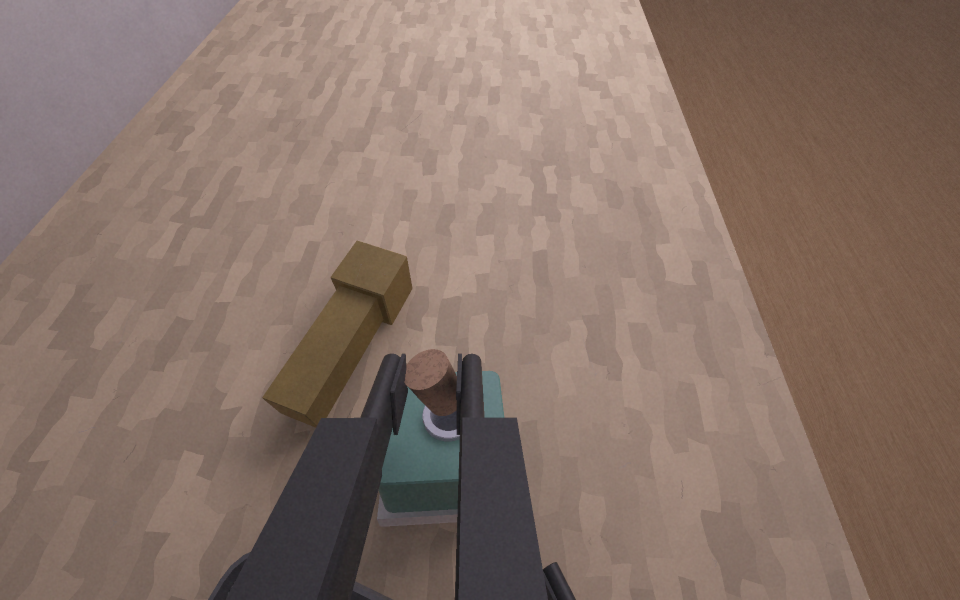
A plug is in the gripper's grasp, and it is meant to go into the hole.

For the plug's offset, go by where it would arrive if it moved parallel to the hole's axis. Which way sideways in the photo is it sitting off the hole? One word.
left
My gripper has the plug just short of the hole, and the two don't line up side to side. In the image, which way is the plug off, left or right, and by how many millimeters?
Left, 1.1 mm
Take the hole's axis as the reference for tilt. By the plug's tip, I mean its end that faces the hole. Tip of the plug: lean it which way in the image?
Left
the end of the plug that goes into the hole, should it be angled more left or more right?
left
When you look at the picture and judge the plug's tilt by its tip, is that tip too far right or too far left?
The tip is too far right.
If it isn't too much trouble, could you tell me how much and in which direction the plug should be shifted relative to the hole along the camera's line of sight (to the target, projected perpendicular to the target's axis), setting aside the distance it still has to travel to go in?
9.6 mm away from the camera
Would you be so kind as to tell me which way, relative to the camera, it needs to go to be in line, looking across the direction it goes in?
Away from the camera
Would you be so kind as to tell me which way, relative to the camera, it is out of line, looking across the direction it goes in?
Toward the camera
